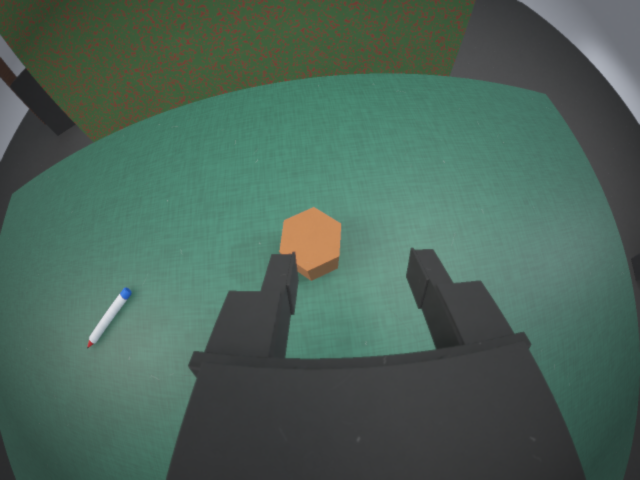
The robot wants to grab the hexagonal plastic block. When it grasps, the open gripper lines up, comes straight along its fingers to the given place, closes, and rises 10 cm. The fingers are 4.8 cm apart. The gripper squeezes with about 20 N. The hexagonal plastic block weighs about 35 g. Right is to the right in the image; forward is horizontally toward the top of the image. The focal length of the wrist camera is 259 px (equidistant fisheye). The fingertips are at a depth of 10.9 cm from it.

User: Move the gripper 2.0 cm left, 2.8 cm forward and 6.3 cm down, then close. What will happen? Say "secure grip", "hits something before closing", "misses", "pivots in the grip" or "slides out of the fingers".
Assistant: secure grip

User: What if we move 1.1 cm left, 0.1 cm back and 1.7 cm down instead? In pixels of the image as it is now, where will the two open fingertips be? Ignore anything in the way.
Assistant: (280, 276) and (377, 274)

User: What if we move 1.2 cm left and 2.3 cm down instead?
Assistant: (279, 276) and (372, 274)

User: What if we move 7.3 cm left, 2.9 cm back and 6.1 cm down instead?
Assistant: (204, 326) and (270, 329)

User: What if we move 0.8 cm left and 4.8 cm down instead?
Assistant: (294, 285) and (373, 282)
